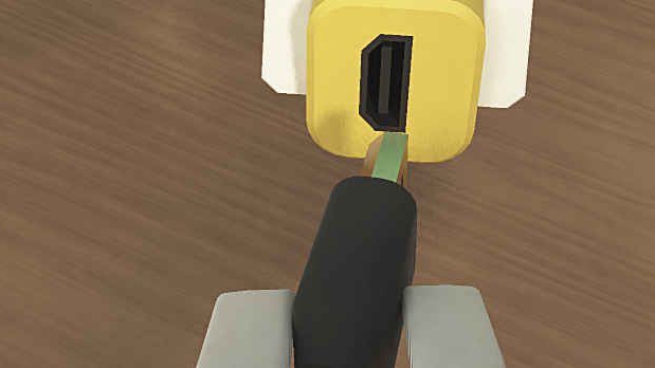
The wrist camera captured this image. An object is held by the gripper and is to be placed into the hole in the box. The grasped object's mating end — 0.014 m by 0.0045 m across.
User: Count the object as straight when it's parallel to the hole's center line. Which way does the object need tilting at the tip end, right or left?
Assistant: Left
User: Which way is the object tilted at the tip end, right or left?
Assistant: Right
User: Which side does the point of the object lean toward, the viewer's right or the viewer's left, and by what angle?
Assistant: The viewer's right, 8°
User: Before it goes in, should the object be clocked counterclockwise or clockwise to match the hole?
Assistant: clockwise
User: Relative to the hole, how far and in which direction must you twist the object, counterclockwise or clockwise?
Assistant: Twist it 2° clockwise.
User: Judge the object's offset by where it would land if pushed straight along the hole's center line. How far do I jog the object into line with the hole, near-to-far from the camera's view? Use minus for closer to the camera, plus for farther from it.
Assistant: +1.4 mm
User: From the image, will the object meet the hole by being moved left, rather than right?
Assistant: Yes
